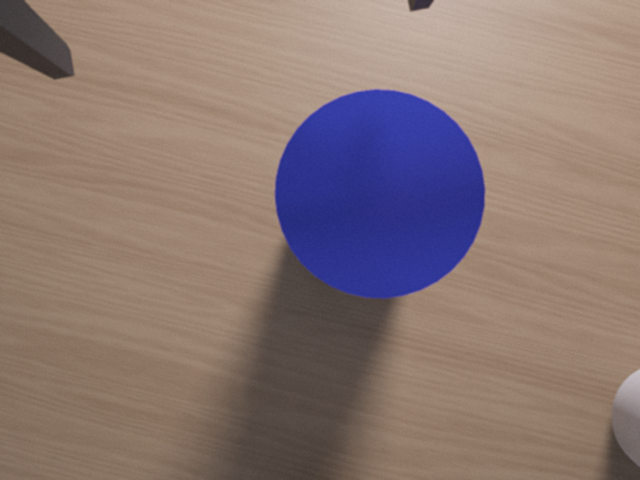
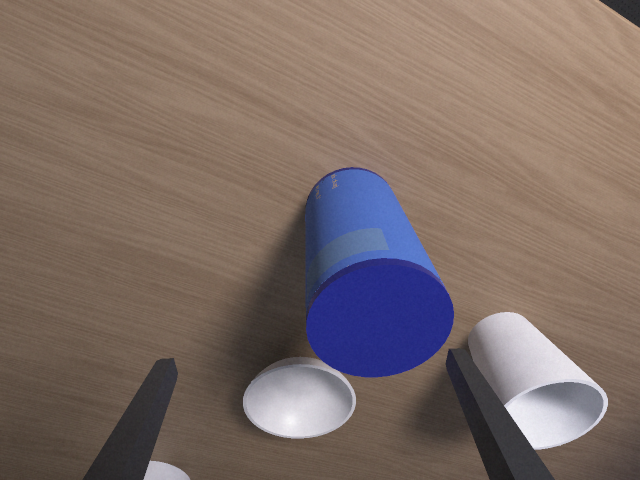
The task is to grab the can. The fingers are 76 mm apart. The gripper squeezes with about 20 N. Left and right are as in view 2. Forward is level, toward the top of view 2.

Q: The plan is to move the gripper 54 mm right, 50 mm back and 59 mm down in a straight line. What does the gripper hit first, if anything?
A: The can
